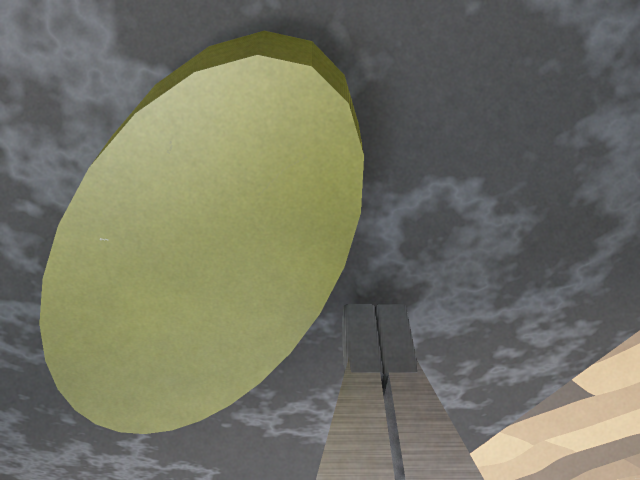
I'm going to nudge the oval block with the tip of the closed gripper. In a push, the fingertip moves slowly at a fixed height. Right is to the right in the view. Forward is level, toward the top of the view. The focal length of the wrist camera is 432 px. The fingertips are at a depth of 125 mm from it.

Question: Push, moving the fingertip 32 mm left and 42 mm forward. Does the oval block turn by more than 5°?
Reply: Yes.

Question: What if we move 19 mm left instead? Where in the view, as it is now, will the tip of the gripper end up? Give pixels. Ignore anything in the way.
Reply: (306, 317)
